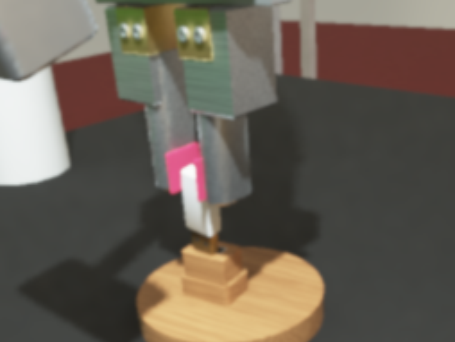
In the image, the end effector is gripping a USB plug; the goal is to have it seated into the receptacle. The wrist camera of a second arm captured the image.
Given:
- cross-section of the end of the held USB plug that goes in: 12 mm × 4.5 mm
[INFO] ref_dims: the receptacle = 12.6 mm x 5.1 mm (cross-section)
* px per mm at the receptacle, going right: 2.2
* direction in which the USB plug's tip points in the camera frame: [0.05, 0.77, 0.63]
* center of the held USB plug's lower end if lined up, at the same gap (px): (211, 246)
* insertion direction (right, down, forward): [0.08, 0.87, 0.48]

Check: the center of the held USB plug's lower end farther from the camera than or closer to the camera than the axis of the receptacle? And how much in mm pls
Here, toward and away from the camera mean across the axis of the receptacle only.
2.7 mm closer

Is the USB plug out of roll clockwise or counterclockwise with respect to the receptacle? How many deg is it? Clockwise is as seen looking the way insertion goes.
Unclear from this view: somewhere between 12° clockwise and 21° counterclockwise. I'd look again from closer, or from another side.

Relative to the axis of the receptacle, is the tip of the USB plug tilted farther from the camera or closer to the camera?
farther
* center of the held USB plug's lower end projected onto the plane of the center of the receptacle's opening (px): (205, 251)
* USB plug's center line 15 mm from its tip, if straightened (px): (202, 219)
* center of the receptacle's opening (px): (211, 248)

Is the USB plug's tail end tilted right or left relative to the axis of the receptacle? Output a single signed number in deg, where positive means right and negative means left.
1
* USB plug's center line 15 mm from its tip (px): (203, 222)
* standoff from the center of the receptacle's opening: 1.2 mm
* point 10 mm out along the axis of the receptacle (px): (209, 229)

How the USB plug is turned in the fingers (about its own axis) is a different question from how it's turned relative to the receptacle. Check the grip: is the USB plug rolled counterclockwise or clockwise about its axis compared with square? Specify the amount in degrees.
Can't tell exactly from this view: somewhere between 2° clockwise and 31° counterclockwise. A closer look or another angle would help.
